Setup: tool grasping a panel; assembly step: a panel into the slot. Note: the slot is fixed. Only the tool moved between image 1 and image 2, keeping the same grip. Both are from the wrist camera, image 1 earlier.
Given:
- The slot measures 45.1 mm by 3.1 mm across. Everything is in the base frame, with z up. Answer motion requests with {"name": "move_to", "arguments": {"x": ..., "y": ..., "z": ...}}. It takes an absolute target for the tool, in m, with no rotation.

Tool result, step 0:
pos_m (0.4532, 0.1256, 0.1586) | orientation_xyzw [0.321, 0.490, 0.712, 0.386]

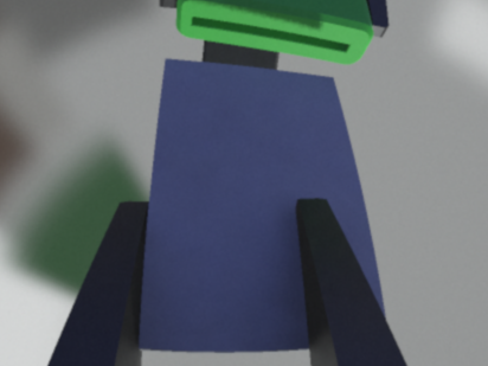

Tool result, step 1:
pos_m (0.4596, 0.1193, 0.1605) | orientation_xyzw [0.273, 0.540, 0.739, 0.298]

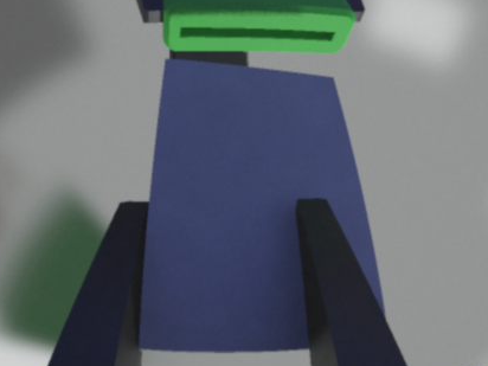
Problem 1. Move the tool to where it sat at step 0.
{"name": "move_to", "arguments": {"x": 0.4532, "y": 0.1256, "z": 0.1586}}
